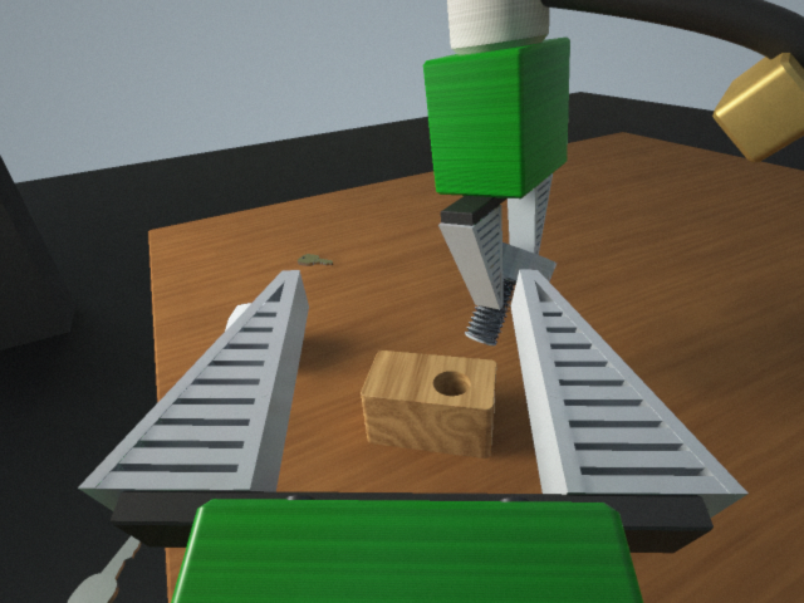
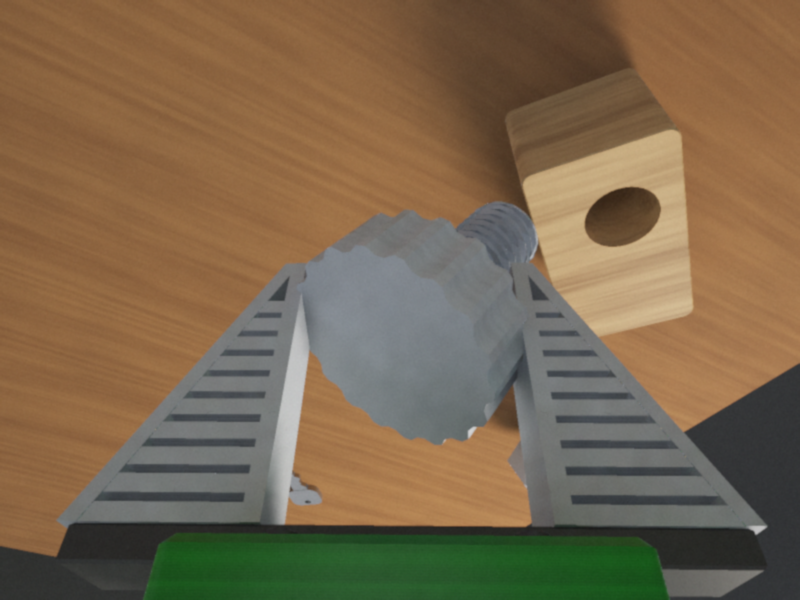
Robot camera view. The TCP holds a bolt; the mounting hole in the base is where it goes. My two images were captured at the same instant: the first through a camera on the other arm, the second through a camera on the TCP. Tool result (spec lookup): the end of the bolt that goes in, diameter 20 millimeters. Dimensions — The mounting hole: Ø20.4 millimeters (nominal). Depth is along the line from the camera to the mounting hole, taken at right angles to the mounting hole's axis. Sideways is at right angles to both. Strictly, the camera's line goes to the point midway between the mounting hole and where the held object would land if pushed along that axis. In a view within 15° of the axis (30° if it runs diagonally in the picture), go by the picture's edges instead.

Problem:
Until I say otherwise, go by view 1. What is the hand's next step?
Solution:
Tilt the bolt's rear end 20° left and 27° to the near side, pivoting on its leading end. Shift the bolt 15.6 mm left and 29.7 mm to the near side. Then slide it straight in.
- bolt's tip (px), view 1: x=480, y=339
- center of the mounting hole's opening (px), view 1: x=451, y=383
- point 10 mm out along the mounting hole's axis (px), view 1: x=451, y=368
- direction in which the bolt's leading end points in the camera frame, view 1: [-0.34, 0.93, 0.13]
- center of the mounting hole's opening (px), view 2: x=622, y=218
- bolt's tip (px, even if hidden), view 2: x=504, y=234
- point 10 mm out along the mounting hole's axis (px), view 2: x=632, y=240
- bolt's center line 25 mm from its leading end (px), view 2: x=459, y=278
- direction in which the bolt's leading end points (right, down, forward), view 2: [0.55, -0.50, 0.67]
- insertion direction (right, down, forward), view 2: [0.02, -0.70, 0.72]
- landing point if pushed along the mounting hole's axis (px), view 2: x=501, y=217
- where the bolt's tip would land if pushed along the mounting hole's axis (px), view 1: x=479, y=350
